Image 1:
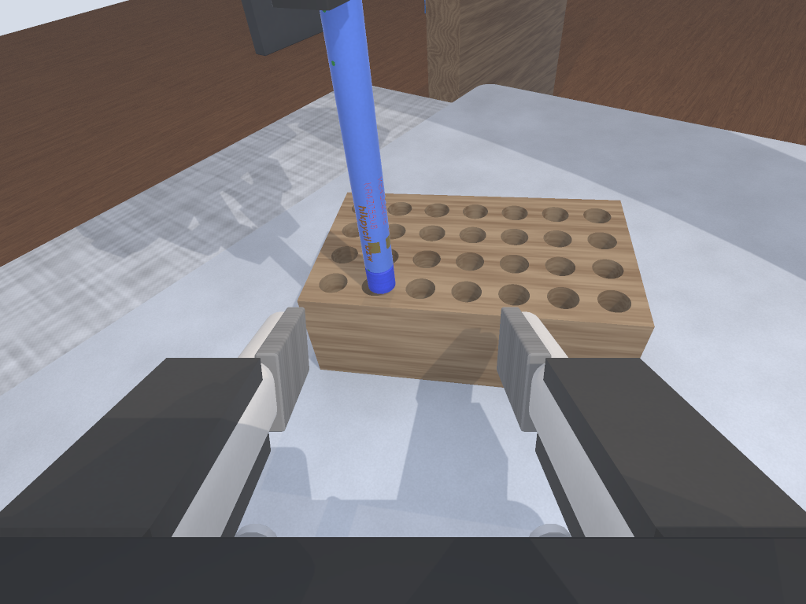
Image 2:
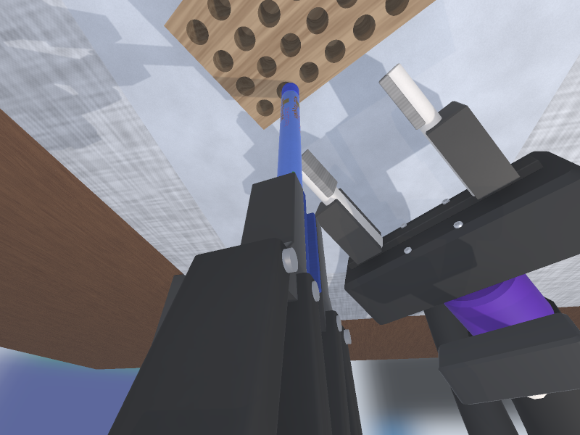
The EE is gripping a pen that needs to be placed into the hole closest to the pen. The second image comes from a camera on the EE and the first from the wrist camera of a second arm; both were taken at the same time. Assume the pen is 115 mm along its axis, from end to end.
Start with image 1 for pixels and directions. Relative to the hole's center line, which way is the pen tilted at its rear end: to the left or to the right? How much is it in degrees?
0 degrees
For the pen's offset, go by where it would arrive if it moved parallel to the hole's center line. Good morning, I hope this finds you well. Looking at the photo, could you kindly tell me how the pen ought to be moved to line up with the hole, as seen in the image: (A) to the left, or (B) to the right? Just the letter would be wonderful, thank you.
A
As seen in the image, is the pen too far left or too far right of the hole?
Too far right
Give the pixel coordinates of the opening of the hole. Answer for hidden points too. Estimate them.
x=376, y=285
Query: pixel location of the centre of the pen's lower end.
x=382, y=286
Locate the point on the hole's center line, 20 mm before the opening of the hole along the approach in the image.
x=369, y=245
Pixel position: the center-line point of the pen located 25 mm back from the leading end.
x=374, y=233
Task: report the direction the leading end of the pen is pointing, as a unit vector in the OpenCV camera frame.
[0.08, 0.70, 0.71]
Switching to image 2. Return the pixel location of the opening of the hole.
x=285, y=91
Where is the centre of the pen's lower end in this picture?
x=290, y=90
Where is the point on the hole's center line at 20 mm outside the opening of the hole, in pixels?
x=285, y=107
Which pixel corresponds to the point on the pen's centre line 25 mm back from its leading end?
x=290, y=111
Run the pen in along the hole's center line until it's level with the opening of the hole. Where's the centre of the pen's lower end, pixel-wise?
x=290, y=89
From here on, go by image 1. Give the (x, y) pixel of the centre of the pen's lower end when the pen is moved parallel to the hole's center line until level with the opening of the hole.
x=382, y=288
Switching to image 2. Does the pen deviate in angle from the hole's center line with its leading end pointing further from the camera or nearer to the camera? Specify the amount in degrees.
0 degrees
